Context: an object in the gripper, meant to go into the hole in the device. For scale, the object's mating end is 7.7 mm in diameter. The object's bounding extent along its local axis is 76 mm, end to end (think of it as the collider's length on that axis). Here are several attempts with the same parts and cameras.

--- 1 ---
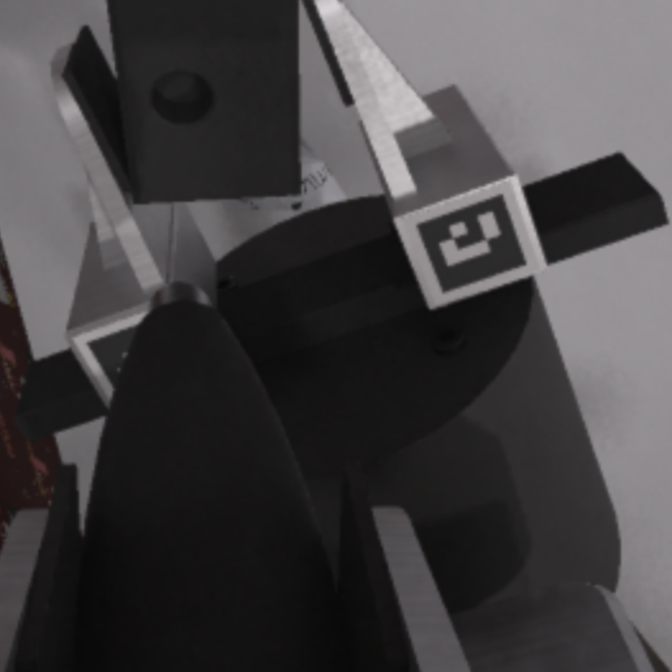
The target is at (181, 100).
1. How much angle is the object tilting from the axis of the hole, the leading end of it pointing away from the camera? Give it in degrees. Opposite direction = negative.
2.1
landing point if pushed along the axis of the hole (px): (181, 197)

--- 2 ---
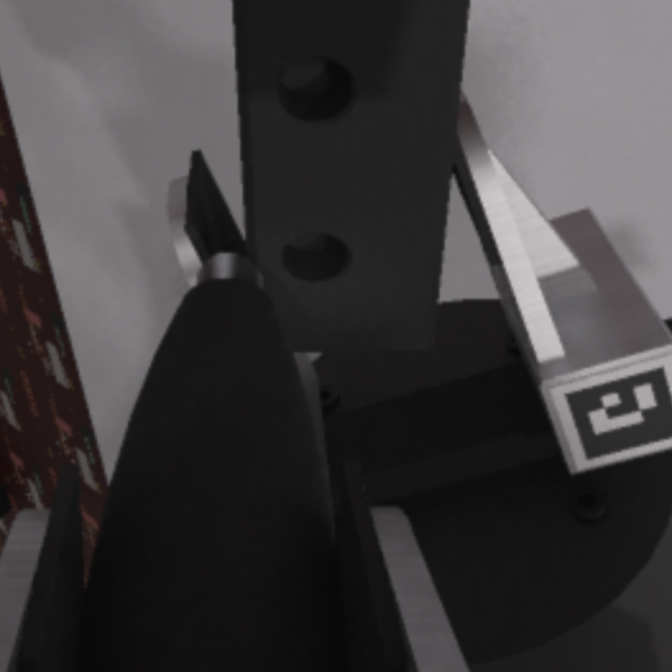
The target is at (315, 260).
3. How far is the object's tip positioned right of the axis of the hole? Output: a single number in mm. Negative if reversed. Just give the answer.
-10.3
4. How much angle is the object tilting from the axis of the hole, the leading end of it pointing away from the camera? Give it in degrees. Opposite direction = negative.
-3.0
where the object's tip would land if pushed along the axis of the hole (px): (229, 256)
